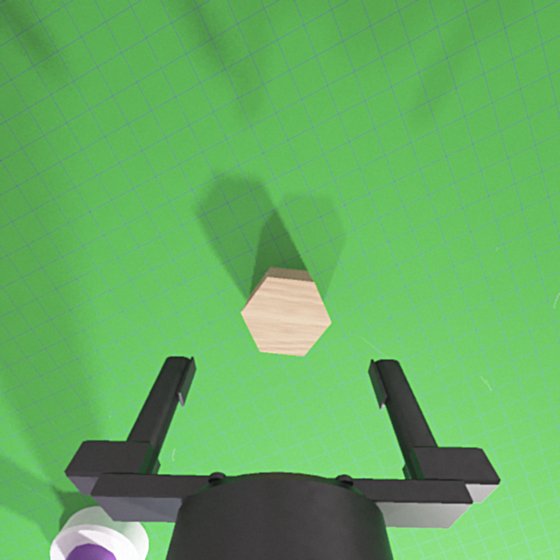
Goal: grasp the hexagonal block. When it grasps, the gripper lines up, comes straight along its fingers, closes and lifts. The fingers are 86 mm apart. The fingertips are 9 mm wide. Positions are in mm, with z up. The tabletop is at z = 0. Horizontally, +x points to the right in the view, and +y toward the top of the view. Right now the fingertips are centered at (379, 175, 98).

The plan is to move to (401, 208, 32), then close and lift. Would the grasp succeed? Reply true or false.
false

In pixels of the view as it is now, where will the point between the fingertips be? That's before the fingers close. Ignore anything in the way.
(314, 273)

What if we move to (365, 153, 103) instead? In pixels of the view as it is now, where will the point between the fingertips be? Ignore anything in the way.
(254, 409)

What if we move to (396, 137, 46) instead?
(306, 375)

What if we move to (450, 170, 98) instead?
(425, 373)
